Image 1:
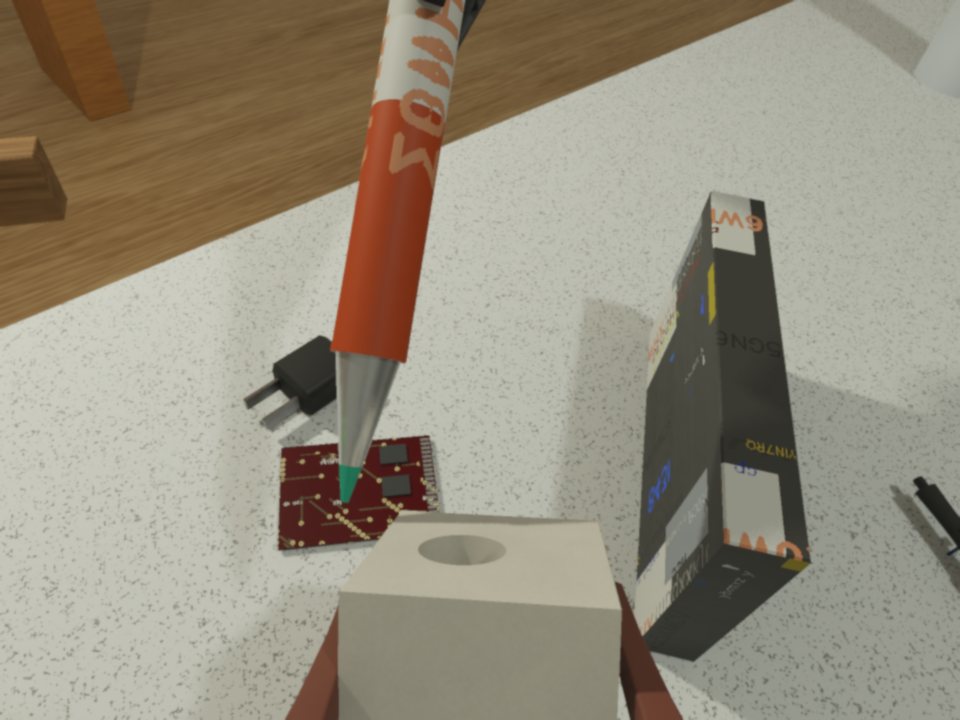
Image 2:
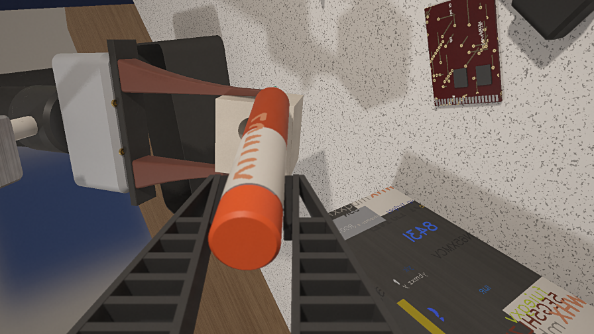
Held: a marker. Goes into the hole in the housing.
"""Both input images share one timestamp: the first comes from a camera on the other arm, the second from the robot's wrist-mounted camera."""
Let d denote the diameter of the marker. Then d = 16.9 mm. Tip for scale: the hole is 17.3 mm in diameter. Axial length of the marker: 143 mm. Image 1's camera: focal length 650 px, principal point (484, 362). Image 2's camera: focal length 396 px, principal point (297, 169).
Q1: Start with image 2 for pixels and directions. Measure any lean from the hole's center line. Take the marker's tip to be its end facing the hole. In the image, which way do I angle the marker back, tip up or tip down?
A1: Tip down
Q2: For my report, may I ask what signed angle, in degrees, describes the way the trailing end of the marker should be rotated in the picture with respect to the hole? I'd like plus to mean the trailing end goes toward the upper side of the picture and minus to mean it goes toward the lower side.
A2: +7°
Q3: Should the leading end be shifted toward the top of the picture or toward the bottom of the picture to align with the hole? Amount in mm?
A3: 27 mm down
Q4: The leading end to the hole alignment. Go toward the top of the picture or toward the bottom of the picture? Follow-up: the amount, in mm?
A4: 27 mm down
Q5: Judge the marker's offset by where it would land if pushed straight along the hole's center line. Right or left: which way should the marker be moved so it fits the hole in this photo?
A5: left
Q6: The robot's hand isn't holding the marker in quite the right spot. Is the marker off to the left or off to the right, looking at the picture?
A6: It's off to the right.
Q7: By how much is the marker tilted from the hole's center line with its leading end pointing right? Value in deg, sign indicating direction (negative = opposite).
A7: -7
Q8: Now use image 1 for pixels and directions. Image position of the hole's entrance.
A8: (462, 549)
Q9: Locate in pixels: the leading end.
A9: (344, 501)
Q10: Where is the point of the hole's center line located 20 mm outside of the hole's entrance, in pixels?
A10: (464, 447)
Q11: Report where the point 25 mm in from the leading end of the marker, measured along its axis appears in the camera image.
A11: (363, 388)
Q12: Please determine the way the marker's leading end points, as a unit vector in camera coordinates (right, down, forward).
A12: [-0.15, 0.99, -0.07]
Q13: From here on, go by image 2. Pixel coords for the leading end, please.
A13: (275, 87)
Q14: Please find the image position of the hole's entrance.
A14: (252, 131)
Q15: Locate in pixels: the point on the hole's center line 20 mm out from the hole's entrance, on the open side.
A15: (243, 140)
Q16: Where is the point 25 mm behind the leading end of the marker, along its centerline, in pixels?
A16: (272, 100)
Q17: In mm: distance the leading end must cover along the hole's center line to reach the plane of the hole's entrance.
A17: 4 mm
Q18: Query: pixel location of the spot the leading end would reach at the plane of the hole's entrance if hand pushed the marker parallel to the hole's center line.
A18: (276, 86)
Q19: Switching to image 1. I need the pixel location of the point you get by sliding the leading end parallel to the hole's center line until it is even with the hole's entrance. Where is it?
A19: (344, 521)
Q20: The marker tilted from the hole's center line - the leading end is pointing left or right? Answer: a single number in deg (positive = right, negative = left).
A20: -8
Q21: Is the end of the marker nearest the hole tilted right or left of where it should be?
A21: left
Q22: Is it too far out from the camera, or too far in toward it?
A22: Too far out from the camera, 19 mm.
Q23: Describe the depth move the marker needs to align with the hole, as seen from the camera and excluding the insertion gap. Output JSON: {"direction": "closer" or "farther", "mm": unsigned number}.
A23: {"direction": "closer", "mm": 19}
